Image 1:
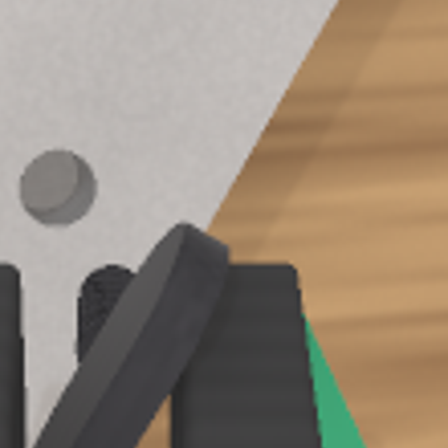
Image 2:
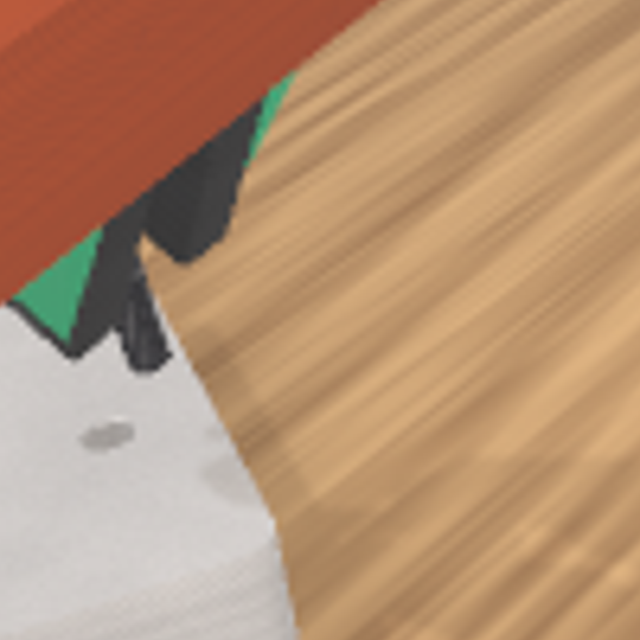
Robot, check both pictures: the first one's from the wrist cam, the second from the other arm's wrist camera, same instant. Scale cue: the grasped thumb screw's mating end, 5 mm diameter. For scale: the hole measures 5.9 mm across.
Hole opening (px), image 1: (58, 189)
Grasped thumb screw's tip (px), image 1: (112, 297)
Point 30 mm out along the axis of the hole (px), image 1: (124, 251)
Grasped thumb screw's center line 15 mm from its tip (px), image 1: (114, 354)
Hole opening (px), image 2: (108, 435)
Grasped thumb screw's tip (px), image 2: (150, 360)
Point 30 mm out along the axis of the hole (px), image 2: (53, 189)
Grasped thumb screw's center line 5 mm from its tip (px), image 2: (138, 324)
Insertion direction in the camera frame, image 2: [0.16, 0.95, 0.28]
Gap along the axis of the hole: 9.5 mm
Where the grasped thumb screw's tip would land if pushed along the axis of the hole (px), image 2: (166, 437)
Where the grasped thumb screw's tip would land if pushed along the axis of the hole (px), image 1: (92, 273)
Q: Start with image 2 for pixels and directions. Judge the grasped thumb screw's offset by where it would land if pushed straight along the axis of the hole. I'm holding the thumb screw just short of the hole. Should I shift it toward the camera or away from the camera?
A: I should shift it away from the camera.
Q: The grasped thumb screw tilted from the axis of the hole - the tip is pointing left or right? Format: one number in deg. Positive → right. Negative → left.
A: 5.4
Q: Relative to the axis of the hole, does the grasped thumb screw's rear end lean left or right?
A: Left
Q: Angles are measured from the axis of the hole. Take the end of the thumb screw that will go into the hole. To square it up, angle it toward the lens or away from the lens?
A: Toward the lens
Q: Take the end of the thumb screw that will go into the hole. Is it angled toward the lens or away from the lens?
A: Away from the lens
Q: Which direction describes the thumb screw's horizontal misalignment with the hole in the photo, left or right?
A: Right
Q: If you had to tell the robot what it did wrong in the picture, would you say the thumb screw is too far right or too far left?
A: I'd say it's too far right.
